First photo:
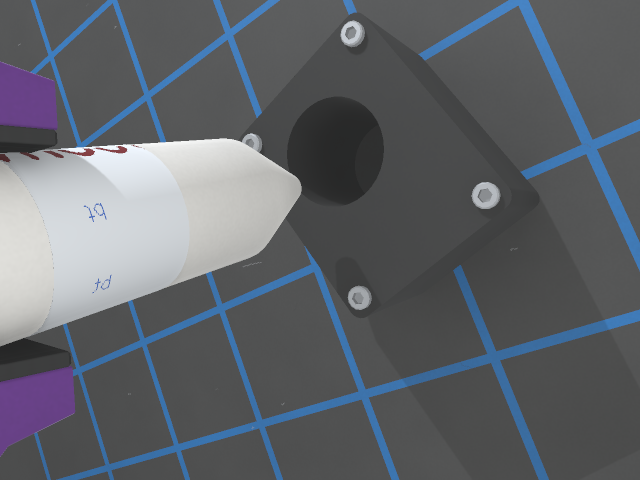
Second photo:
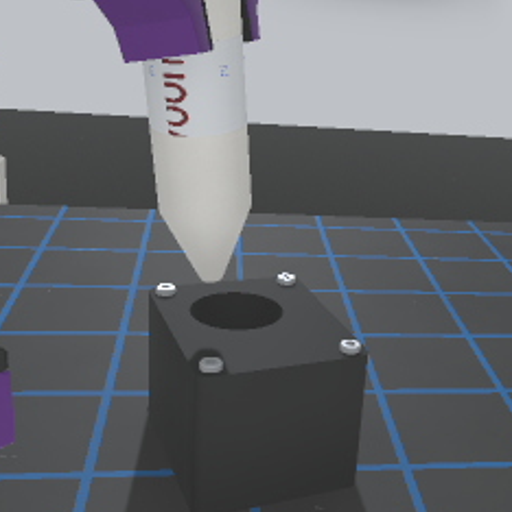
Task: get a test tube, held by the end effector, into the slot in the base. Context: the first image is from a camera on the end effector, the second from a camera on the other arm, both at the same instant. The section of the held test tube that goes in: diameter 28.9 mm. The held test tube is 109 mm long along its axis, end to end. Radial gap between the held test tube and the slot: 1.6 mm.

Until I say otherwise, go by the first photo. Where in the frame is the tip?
(290, 187)
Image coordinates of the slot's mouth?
(333, 152)
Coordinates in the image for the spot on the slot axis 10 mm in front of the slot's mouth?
(316, 149)
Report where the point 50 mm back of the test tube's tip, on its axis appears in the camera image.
(150, 216)
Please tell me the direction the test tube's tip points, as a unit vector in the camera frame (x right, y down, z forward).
[0.52, -0.20, 0.83]
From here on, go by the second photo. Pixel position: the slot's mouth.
(236, 310)
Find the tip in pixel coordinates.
(211, 276)
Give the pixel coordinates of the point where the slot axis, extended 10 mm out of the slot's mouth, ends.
(237, 283)
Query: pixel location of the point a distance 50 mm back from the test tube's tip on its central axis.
(199, 133)
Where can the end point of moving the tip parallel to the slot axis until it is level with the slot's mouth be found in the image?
(210, 319)
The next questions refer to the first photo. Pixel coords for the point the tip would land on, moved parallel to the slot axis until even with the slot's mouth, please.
(317, 189)
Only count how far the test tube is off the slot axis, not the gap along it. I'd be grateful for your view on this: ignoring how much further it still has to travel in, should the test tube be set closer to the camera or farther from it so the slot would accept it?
closer
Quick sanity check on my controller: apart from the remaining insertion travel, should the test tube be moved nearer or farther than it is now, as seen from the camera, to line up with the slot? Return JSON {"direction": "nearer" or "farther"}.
{"direction": "nearer"}
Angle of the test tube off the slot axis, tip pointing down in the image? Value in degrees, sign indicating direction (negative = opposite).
-9
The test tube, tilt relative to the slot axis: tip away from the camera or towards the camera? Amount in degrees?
towards, 1°
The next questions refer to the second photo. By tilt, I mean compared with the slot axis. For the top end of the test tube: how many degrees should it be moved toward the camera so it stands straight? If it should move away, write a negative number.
-7°
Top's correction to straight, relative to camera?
7° away from the camera.
